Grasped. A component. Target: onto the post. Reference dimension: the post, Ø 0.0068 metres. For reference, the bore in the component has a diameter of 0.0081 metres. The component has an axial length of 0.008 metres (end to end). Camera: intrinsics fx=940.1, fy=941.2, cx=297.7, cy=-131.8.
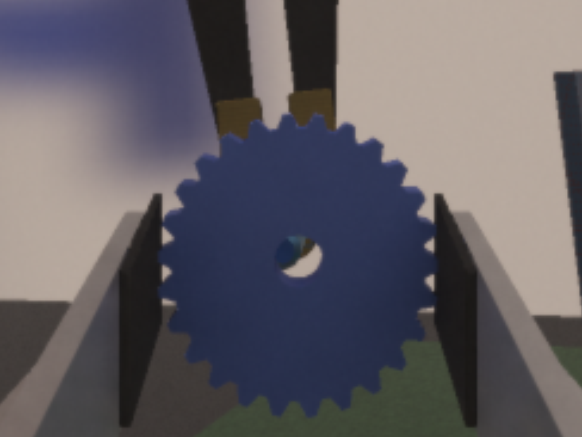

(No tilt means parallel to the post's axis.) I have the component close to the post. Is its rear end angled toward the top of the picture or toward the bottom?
Bottom

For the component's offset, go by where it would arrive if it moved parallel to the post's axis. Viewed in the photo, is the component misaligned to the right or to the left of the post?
Right
